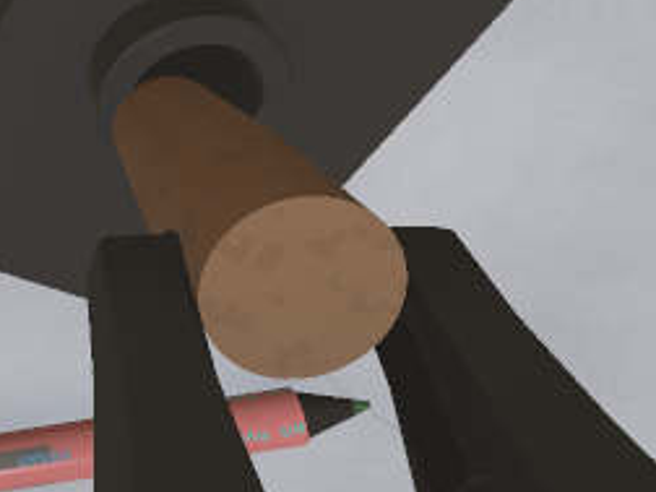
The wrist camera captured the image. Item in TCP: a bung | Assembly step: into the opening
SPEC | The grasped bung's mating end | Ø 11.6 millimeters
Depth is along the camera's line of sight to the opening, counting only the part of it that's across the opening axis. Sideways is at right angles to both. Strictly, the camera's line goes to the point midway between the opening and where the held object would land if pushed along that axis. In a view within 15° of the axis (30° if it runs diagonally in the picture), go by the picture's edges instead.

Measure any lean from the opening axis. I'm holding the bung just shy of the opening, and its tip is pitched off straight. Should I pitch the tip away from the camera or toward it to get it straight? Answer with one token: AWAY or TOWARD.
TOWARD
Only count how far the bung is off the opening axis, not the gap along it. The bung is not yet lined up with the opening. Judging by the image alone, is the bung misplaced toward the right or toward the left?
Toward the left
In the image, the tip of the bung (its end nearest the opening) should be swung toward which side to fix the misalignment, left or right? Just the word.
right
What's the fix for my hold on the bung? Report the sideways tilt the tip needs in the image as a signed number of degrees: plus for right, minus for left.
7°
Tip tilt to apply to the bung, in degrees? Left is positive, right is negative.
-7°
